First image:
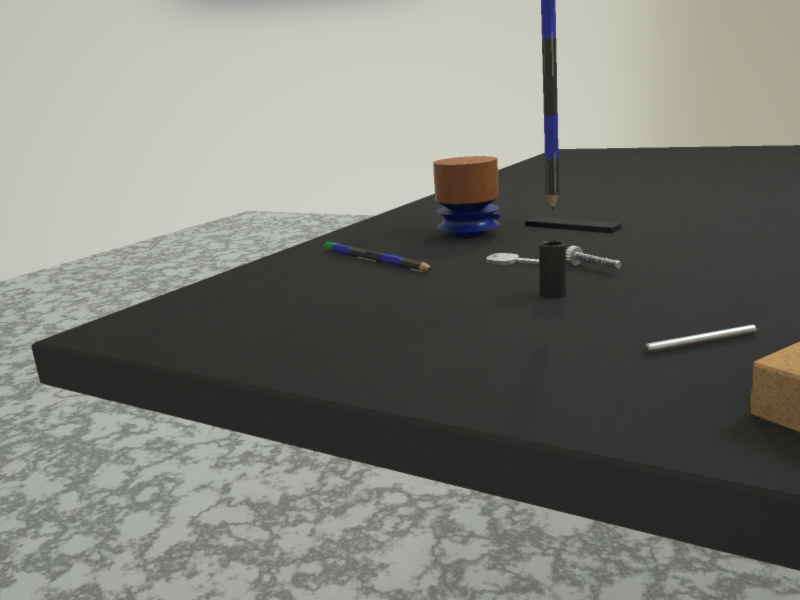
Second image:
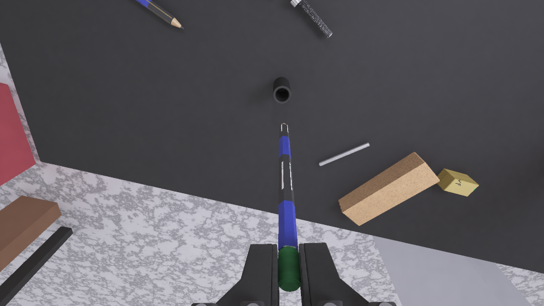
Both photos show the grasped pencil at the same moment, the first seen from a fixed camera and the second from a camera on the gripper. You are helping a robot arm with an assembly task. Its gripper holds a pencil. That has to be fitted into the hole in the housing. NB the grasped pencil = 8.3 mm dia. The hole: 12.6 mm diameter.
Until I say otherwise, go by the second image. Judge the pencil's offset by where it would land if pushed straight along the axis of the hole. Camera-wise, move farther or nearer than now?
Nearer
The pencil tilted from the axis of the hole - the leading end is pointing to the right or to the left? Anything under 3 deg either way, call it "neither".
neither
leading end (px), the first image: (552, 210)
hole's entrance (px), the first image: (552, 243)
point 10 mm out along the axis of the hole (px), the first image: (552, 228)
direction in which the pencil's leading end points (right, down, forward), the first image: [0.09, 0.95, 0.30]
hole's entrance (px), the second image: (282, 95)
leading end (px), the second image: (283, 123)
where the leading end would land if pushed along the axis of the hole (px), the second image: (283, 112)
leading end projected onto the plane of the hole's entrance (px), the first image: (553, 249)
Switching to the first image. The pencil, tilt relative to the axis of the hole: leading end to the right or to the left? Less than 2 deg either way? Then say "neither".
neither
